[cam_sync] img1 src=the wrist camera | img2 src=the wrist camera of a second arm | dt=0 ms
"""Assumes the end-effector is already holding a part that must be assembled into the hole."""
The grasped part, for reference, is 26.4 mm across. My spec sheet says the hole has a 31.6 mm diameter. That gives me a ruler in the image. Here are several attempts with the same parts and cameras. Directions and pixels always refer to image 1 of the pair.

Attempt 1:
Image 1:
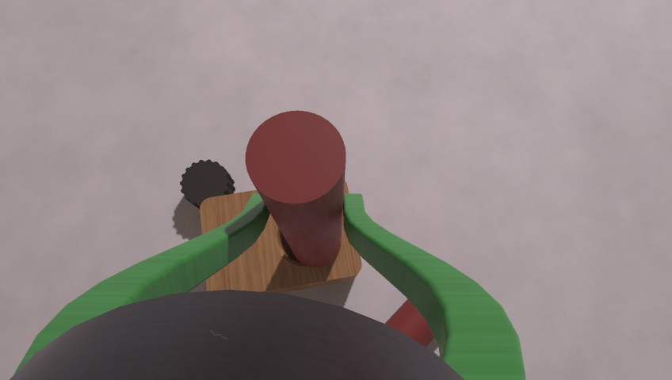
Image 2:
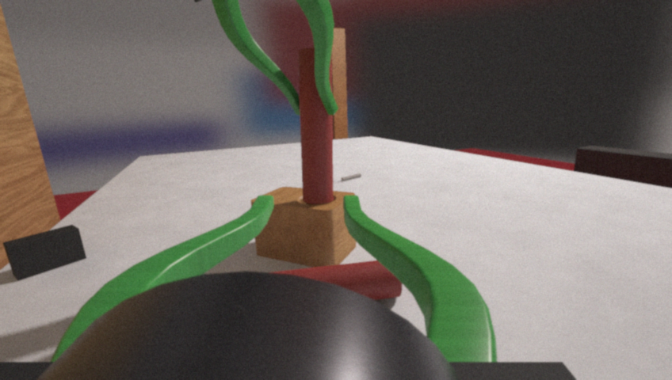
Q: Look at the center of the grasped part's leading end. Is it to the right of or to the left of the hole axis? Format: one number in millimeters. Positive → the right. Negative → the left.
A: 5.5
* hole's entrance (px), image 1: (306, 233)
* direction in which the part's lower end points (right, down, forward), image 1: [0.00, 0.31, 0.95]
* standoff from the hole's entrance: 0.8 mm

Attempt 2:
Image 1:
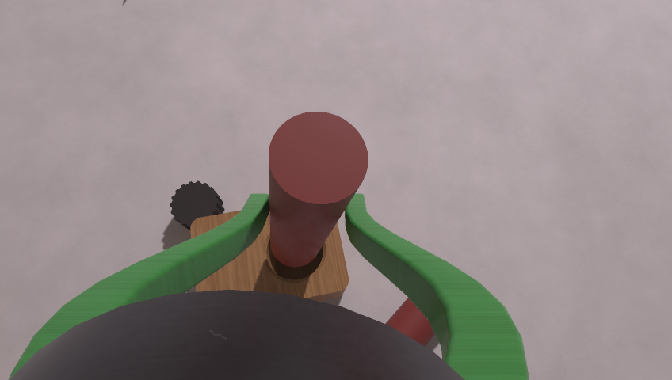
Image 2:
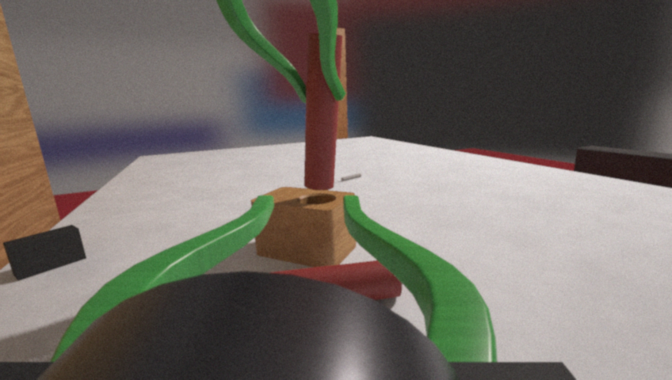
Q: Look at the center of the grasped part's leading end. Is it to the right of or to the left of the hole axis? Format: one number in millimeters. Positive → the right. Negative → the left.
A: 1.2
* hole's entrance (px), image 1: (294, 250)
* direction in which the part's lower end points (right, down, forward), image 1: [-0.14, 0.31, 0.94]
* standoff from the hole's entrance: 11.4 mm

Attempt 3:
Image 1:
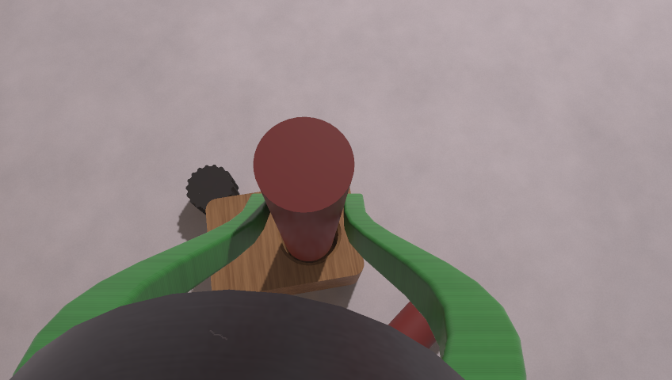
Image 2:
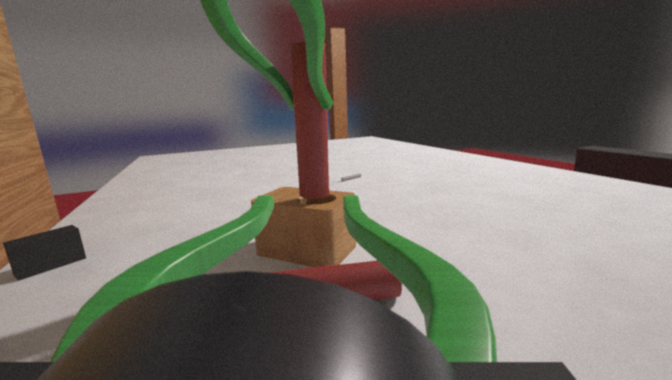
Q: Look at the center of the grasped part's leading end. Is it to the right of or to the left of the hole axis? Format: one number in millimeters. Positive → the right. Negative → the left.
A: 0.0
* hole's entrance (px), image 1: (309, 233)
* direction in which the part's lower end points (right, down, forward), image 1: [-0.05, 0.27, 0.96]
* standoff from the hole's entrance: 5.2 mm

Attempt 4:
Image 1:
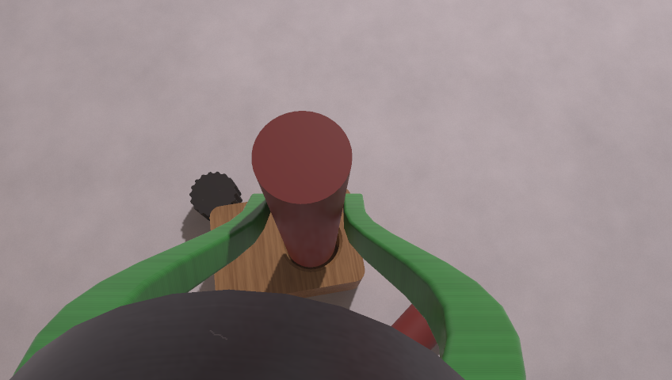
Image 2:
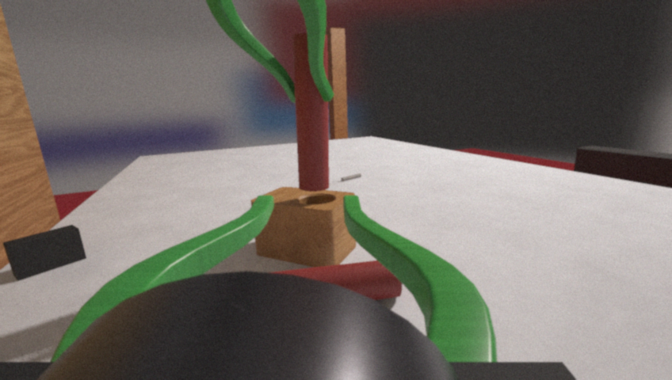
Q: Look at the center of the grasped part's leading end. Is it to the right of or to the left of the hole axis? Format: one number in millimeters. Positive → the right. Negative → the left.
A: 0.3
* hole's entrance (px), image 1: (311, 240)
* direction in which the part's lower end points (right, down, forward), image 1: [-0.04, 0.31, 0.95]
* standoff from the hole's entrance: 11.2 mm

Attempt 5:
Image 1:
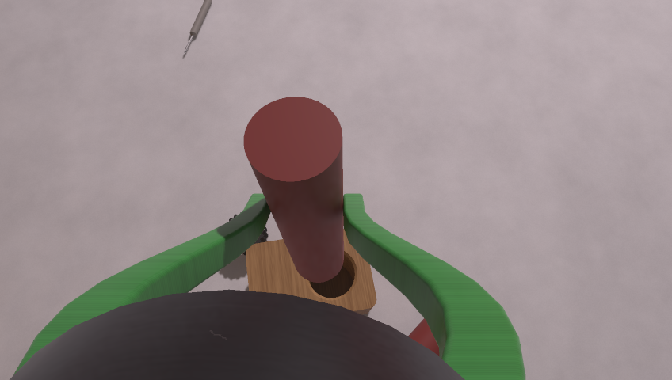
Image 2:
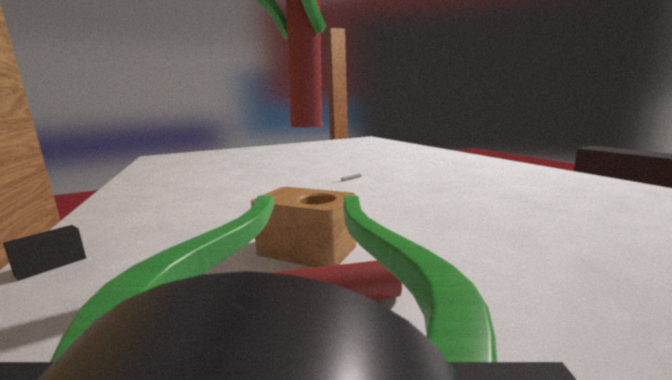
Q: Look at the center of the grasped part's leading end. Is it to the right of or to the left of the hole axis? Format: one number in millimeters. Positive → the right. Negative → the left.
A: -5.4
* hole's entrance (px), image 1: (331, 273)
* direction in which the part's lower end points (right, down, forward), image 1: [0.02, 0.41, 0.91]
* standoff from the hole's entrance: 62.2 mm

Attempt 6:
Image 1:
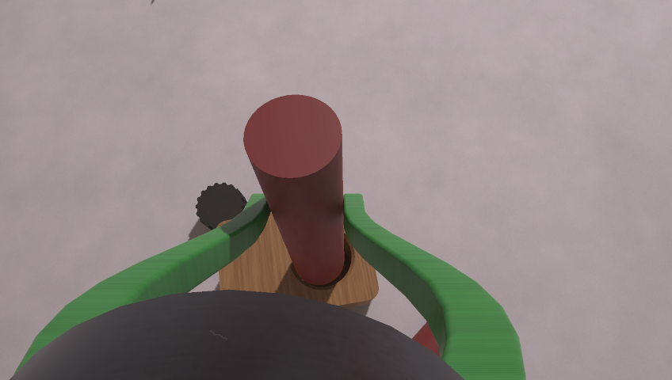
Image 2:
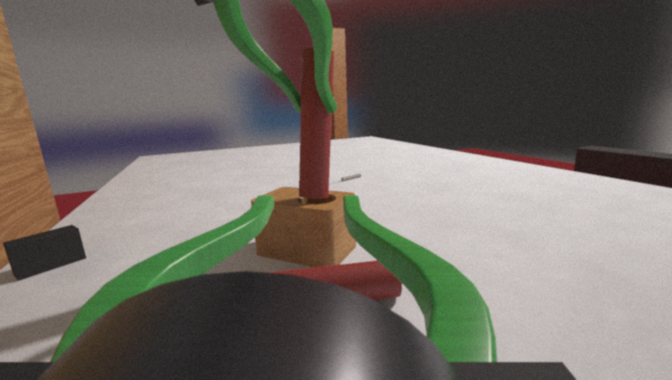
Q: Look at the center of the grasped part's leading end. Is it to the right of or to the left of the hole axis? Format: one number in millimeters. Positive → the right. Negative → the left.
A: -1.4
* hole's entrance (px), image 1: (322, 256)
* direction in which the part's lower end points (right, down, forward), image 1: [0.02, 0.43, 0.90]
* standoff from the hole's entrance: 2.8 mm
